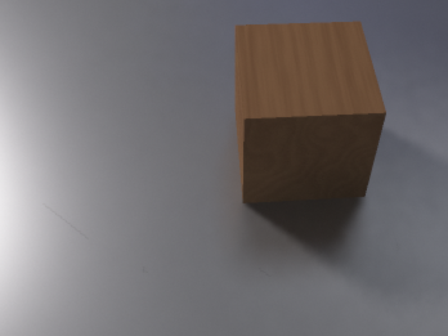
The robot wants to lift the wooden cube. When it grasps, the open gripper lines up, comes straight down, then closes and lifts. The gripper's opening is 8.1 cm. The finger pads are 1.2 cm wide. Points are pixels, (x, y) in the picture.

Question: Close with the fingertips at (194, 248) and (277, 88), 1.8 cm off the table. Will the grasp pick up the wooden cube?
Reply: No
